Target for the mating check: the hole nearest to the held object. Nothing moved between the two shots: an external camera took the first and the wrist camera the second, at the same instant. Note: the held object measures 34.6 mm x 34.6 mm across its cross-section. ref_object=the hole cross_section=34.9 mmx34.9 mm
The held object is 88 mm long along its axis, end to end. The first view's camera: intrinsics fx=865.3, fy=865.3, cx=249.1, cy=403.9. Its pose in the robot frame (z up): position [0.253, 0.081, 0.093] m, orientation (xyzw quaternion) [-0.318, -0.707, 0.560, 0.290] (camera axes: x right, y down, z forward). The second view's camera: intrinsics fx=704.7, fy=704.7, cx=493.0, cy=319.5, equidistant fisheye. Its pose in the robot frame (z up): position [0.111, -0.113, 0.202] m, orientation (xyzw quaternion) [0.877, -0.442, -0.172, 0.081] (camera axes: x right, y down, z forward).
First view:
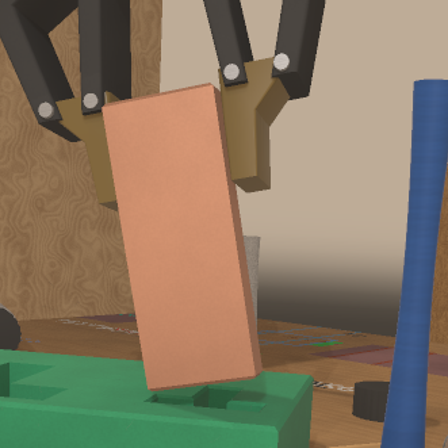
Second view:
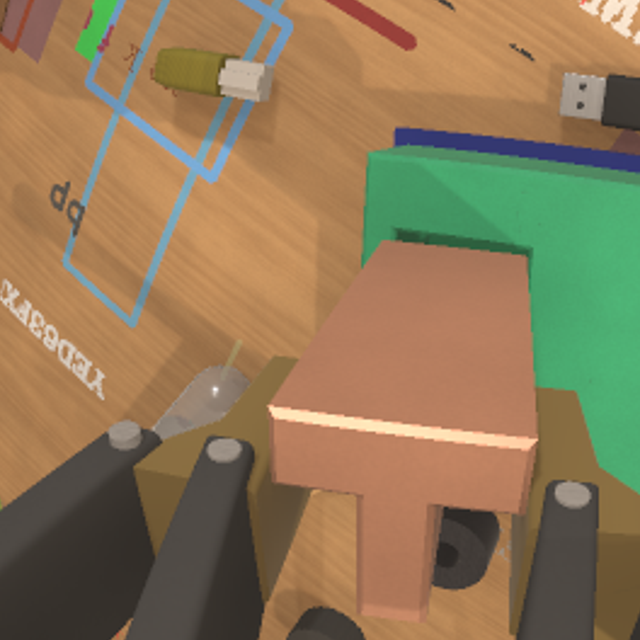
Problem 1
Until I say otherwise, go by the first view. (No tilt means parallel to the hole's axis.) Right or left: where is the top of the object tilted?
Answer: left
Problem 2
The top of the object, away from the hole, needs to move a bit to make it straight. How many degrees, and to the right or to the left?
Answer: 11° to the right
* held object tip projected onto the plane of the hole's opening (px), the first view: (213, 396)
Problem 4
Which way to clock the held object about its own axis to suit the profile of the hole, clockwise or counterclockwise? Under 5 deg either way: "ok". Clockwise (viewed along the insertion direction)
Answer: ok
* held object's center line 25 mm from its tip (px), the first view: (203, 302)
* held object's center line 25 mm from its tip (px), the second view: (438, 353)
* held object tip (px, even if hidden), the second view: (448, 313)
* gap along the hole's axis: 0.59 cm
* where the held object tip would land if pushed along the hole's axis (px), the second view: (454, 307)
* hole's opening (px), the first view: (213, 396)
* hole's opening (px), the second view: (454, 307)
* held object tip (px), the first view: (214, 378)
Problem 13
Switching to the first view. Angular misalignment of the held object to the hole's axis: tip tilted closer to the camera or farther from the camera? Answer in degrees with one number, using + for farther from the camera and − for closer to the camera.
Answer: -4
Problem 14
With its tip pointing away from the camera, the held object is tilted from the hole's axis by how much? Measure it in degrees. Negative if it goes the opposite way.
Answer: -4
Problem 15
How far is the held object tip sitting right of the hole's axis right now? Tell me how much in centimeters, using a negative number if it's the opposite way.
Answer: 0.00
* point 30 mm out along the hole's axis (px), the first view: (218, 304)
